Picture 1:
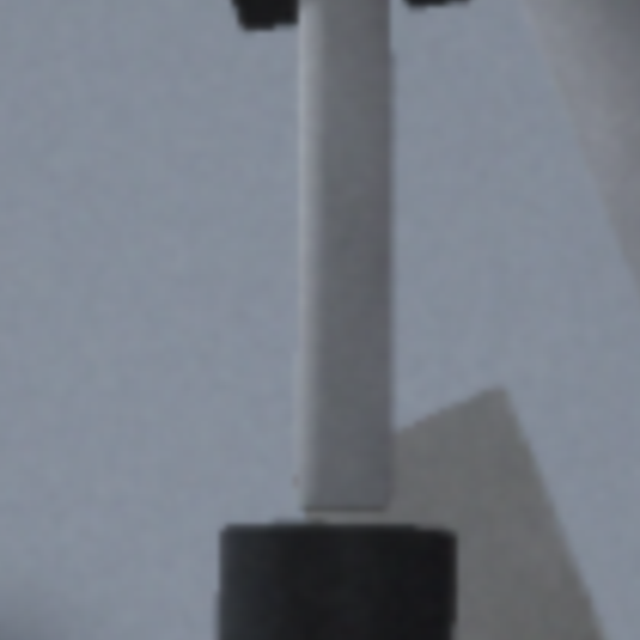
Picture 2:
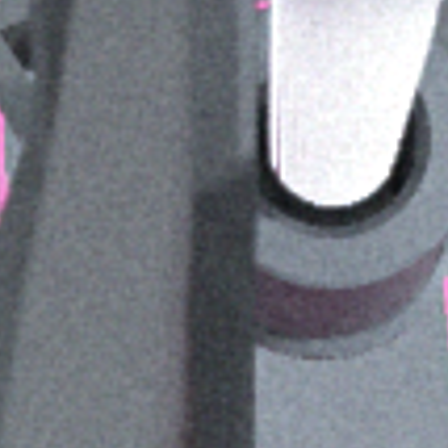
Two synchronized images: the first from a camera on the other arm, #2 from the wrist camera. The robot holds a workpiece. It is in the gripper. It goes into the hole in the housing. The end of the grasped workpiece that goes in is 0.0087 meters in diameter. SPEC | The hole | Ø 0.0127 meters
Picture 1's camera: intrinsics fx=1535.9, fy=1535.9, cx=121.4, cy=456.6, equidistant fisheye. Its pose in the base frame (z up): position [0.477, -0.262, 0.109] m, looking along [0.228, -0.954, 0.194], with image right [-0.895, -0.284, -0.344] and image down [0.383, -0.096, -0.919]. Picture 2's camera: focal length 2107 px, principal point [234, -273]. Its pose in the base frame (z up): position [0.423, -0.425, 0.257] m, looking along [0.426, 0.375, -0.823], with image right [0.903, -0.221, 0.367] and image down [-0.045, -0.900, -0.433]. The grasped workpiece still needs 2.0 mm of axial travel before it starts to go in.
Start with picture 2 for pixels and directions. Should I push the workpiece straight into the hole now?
Yes. It's lined up and straight, so guide it straight in.

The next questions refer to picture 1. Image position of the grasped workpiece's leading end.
[343, 507]

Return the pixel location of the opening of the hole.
[338, 528]

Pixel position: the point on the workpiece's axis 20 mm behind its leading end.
[345, 287]

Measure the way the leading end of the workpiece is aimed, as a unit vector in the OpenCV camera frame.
[-0.03, 1.00, -0.09]

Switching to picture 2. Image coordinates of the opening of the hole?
[329, 135]

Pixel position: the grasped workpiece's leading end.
[330, 144]

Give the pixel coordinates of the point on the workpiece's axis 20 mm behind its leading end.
[340, 80]

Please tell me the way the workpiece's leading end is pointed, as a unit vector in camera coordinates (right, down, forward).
[0.01, 0.38, 0.92]

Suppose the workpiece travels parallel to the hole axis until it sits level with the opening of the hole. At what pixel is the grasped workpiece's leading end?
[329, 150]

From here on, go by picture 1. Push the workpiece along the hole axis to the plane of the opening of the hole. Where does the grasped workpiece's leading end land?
[342, 529]
